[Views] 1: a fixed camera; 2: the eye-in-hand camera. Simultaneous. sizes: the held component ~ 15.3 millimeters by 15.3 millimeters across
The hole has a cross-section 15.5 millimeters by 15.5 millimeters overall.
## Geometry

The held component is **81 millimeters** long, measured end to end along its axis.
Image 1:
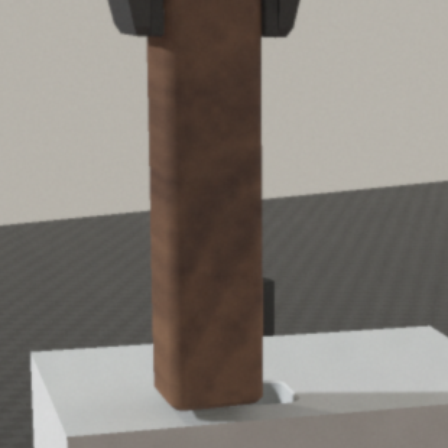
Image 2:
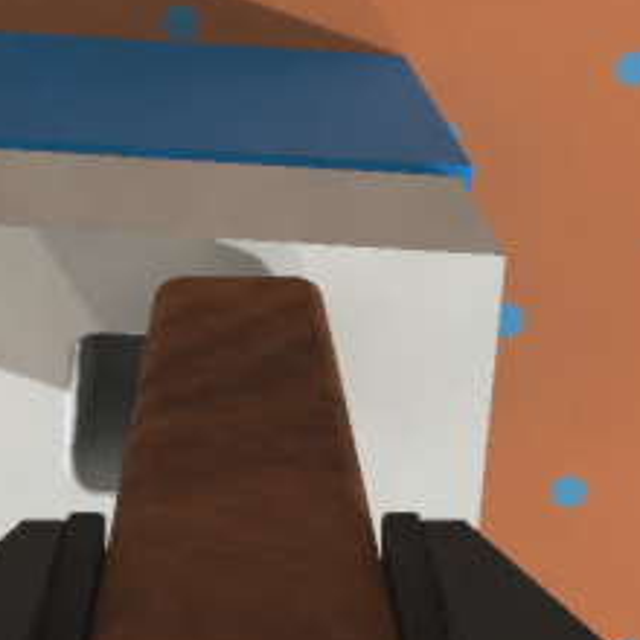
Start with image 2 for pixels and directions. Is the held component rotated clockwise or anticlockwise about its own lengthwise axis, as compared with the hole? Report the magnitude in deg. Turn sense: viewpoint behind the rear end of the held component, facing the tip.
4 degrees anticlockwise
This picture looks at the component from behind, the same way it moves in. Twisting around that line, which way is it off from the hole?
Counterclockwise.
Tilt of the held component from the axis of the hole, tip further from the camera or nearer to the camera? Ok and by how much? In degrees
3 degrees further
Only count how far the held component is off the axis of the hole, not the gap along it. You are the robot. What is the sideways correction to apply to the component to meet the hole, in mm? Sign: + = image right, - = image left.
-7.3 mm
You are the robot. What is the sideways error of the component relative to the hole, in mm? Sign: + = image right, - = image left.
+7.3 mm
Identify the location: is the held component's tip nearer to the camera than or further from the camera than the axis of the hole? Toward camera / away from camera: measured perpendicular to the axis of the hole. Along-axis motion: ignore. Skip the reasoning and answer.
nearer
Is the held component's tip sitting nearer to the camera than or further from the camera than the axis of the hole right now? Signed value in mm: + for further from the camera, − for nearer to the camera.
-7.1
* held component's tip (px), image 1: (208, 395)
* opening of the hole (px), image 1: (245, 393)
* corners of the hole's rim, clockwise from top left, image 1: (190, 386), (279, 379), (301, 401), (207, 408)
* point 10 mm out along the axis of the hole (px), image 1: (244, 336)
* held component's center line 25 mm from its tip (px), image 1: (206, 246)
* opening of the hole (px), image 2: (152, 417)
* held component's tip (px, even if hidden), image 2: (238, 356)
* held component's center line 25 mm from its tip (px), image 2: (239, 445)
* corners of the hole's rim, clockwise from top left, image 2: (71, 331), (242, 341), (231, 500), (65, 490)
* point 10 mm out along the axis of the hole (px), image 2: (146, 457)
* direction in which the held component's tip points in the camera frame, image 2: [-0.01, -0.19, 0.98]
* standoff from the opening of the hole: 1.9 mm
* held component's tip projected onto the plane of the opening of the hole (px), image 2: (238, 350)
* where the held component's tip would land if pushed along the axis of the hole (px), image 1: (208, 407)
